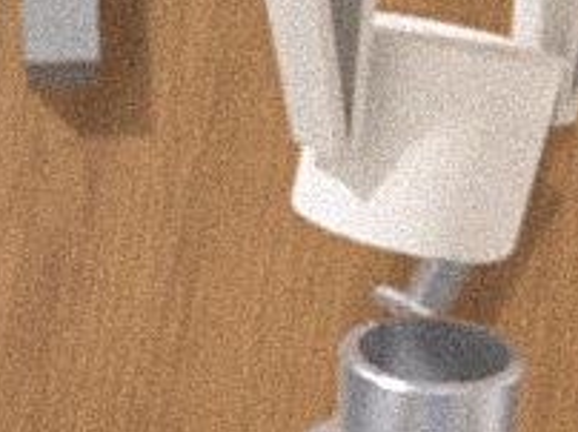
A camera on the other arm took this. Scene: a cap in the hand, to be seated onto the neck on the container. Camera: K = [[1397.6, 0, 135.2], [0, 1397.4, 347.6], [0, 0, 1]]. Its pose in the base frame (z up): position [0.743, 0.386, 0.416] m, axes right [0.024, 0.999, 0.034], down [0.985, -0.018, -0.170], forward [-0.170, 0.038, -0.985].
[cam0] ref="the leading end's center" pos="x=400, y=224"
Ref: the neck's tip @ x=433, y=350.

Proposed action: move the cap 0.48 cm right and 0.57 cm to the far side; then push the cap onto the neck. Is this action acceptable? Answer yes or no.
No. That move goes the wrong way. Tilt the cap's tail end 9 deg left and 6 deg to the near side, pivoting on its leading end. Move the cap 0.48 cm right and 0.57 cm to the near side. Then push it straight on.
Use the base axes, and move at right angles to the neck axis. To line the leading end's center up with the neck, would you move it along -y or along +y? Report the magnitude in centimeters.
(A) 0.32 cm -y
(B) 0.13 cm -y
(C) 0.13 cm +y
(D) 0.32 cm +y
D
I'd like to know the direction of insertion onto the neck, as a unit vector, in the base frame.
[0.82, 0.00, -0.57]
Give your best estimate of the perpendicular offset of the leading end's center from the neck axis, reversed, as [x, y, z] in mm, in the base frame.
[3.8, 3.2, 5.5]
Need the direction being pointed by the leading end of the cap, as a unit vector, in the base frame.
[0.84, -0.18, -0.51]
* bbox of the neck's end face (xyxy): [344, 314, 523, 389]
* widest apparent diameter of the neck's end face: 180 px
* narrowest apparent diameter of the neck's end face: 73 px
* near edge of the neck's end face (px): x=430, y=388
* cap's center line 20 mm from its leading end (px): x=446, y=47
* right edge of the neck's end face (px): x=524, y=358
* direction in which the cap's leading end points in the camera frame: [-0.18, 0.92, 0.35]
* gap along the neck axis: 1.24 cm
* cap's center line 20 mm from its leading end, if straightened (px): x=416, y=47
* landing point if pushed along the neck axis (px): x=392, y=325
